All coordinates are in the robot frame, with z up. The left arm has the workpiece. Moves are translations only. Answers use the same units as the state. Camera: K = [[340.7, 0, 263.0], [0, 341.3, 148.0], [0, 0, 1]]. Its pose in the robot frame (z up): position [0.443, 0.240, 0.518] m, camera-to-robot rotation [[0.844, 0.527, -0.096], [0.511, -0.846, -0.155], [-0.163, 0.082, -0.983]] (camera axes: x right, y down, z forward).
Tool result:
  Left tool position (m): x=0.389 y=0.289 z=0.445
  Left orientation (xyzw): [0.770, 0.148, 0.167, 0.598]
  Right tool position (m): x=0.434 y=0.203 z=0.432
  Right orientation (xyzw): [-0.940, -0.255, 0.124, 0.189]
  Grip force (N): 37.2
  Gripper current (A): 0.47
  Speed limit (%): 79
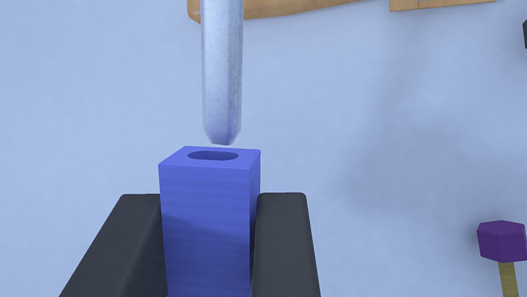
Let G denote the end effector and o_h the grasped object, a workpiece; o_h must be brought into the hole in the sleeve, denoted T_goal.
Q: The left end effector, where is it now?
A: x=0.389 y=0.289 z=0.445
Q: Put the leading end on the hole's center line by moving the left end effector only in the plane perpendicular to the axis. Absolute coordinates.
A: x=0.391 y=0.288 z=0.456
